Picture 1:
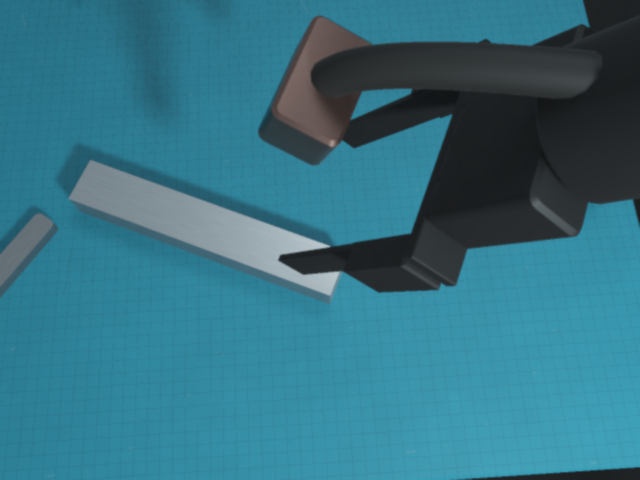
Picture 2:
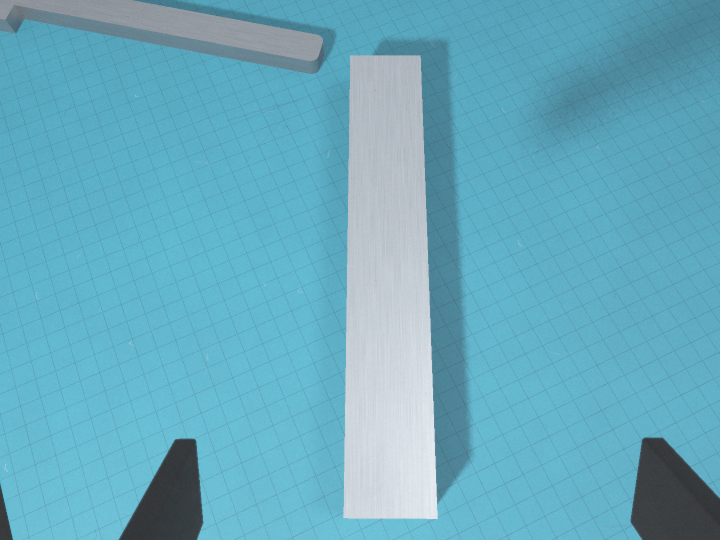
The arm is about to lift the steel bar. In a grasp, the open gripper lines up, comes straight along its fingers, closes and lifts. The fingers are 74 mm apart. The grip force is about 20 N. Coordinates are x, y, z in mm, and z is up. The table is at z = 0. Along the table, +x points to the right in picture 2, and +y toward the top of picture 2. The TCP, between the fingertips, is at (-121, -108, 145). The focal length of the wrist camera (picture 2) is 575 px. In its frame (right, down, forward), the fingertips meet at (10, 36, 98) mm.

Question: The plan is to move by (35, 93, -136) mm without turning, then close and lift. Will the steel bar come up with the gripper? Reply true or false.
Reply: false

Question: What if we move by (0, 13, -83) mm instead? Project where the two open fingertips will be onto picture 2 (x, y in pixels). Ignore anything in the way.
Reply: (273, 434) and (508, 433)
